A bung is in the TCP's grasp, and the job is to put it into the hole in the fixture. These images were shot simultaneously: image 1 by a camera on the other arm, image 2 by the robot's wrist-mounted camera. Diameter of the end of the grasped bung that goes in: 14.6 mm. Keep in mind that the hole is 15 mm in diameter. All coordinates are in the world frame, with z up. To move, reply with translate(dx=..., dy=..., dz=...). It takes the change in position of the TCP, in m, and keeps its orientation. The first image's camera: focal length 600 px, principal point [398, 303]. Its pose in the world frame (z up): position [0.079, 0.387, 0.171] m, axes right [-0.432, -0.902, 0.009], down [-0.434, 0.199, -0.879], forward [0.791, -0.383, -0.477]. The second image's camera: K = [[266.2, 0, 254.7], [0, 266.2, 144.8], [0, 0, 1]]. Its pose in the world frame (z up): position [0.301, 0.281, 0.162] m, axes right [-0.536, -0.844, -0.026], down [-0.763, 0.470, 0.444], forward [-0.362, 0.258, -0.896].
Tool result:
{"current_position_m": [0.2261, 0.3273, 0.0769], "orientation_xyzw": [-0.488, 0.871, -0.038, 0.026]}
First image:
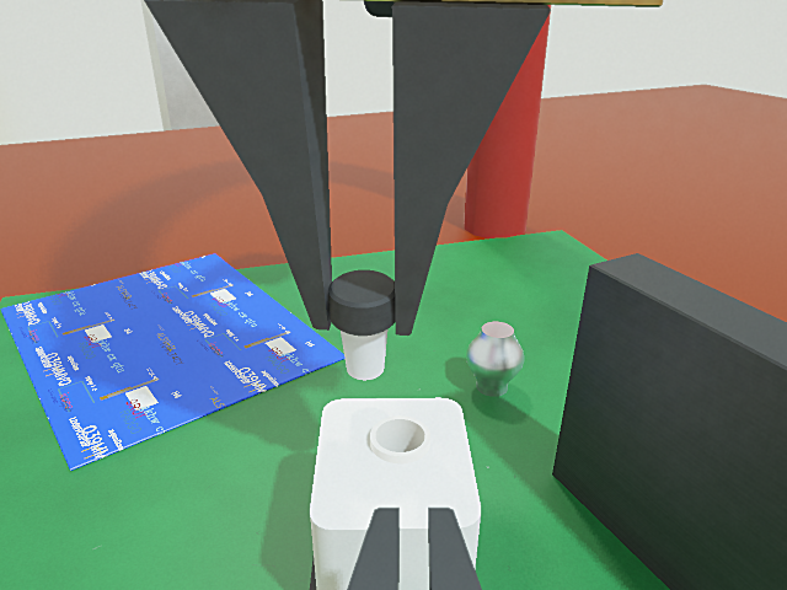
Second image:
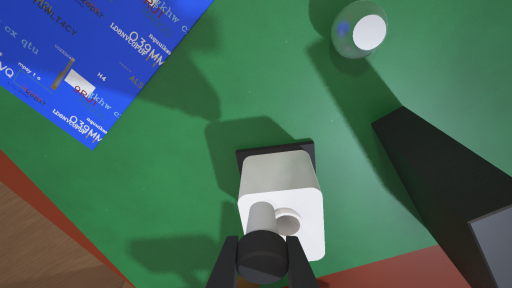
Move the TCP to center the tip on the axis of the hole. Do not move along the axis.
translate(dx=-0.0234, dy=-0.0014, dz=0.0000)
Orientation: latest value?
[-0.488, 0.871, -0.038, 0.026]
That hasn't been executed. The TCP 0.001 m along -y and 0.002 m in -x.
translate(dx=-0.0020, dy=-0.0010, dz=0.0000)
